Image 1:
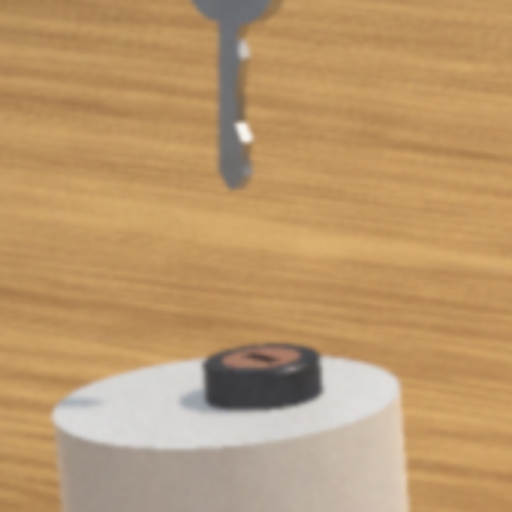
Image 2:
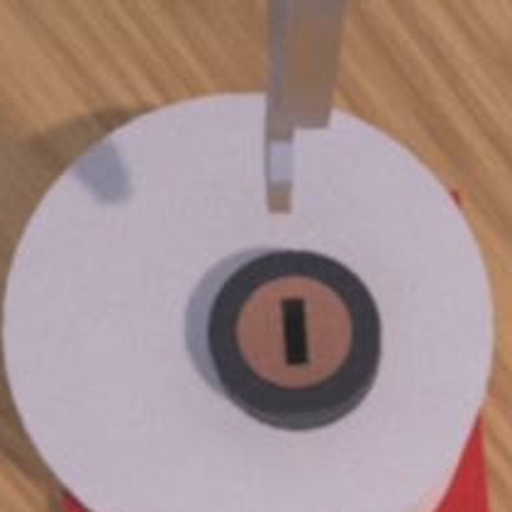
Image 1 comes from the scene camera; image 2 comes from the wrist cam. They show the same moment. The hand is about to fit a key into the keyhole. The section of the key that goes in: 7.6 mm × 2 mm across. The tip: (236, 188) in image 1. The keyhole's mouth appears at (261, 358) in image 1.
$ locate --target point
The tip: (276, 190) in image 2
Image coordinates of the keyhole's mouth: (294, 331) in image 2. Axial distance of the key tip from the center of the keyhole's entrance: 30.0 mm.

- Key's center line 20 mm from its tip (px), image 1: (235, 74)
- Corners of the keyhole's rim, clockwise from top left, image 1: (240, 356), (252, 352), (282, 359), (269, 363)
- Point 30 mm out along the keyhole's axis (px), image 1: (247, 190)
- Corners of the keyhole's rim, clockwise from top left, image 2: (280, 298), (304, 297), (309, 364), (285, 366)
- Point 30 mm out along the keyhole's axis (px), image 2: (278, 224)
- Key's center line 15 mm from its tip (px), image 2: (281, 107)
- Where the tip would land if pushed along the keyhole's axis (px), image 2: (293, 304)
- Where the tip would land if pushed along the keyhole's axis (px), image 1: (249, 355)
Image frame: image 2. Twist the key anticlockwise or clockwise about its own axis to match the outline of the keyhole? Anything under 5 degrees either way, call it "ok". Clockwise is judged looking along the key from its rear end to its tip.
ok
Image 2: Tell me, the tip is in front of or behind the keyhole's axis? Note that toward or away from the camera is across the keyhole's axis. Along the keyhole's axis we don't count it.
Behind
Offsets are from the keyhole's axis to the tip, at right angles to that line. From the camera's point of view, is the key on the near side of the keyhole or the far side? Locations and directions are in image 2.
The far side.
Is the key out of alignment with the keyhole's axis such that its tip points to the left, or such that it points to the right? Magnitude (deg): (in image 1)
4 degrees left
